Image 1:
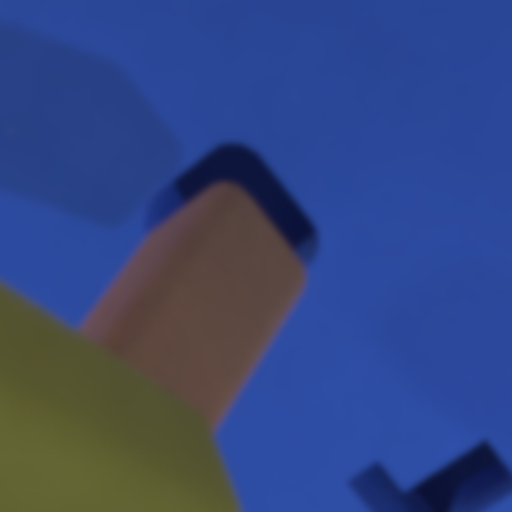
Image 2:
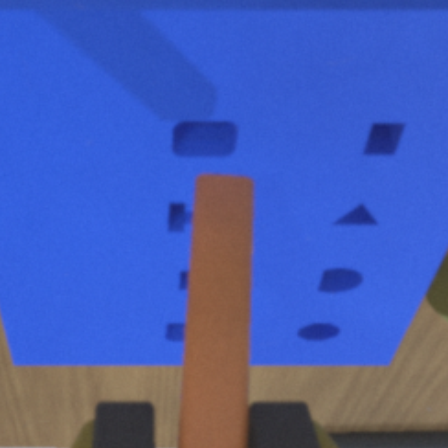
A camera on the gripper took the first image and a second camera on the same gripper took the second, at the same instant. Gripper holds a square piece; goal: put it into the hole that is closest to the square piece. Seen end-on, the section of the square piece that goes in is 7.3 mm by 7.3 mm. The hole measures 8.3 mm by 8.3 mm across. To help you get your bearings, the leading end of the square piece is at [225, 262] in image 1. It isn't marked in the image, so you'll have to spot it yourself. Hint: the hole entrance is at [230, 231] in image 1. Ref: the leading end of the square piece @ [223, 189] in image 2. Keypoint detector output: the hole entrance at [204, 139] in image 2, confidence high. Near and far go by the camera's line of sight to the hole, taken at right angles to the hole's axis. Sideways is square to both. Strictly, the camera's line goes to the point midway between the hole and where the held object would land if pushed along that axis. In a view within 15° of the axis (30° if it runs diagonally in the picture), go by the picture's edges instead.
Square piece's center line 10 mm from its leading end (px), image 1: [165, 350]
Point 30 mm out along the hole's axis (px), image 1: [80, 481]
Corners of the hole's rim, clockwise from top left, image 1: [129, 214], [238, 127], [333, 248], [223, 329]
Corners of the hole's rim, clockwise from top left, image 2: [173, 120], [239, 120], [234, 157], [171, 157]
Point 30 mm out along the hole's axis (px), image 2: [214, 363]
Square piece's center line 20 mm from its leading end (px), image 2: [216, 340]
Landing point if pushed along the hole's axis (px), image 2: [221, 139]
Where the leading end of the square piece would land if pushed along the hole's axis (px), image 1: [257, 208]
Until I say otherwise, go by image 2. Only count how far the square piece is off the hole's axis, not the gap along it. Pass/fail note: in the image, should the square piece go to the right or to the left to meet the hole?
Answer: To the left
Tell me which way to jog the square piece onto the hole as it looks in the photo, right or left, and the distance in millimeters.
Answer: Left, 2.1 millimeters
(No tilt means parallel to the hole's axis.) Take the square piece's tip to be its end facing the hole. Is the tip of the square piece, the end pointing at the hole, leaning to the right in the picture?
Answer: Yes
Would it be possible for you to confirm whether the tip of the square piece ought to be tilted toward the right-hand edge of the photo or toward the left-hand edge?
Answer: It ought to be tilted toward the left-hand edge.
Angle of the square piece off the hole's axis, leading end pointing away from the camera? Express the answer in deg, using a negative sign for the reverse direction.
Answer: 1
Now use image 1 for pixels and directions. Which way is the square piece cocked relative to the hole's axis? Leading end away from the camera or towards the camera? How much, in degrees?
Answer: 5 degrees towards
